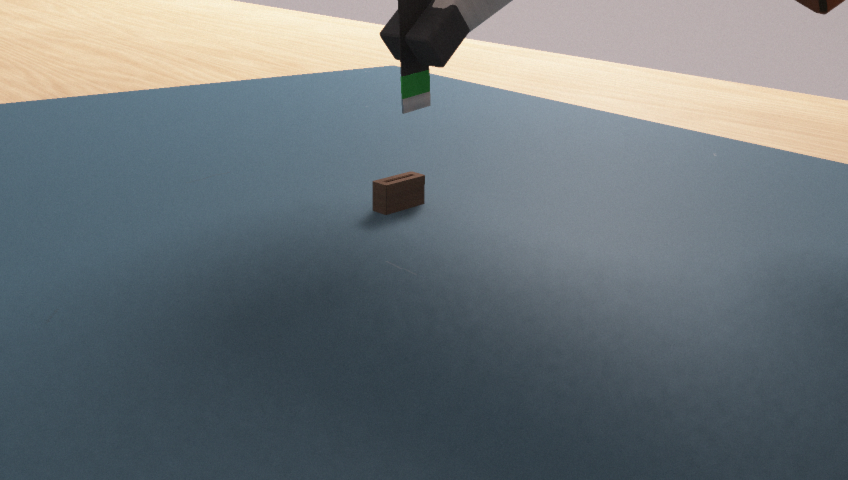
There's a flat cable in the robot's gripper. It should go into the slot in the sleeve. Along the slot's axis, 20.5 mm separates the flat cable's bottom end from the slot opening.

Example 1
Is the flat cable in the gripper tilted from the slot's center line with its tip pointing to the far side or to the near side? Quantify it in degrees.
4° to the far side
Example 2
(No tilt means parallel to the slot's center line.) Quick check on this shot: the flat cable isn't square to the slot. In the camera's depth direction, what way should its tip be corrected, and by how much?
Toward the camera, 4°
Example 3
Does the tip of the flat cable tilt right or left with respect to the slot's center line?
right
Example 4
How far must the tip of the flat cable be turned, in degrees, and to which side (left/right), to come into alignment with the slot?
3 degrees, left
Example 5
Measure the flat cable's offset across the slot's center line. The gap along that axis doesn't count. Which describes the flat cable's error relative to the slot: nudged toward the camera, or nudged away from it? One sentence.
It's nudged toward the camera.
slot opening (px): (399, 178)
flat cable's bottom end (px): (416, 109)
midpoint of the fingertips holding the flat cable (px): (410, 51)
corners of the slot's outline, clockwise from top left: (383, 181), (411, 174), (414, 174), (386, 182)
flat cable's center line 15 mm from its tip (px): (414, 54)
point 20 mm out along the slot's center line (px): (399, 108)
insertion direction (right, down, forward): [-0.02, 0.94, 0.34]
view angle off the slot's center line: 74°
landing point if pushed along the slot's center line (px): (415, 182)
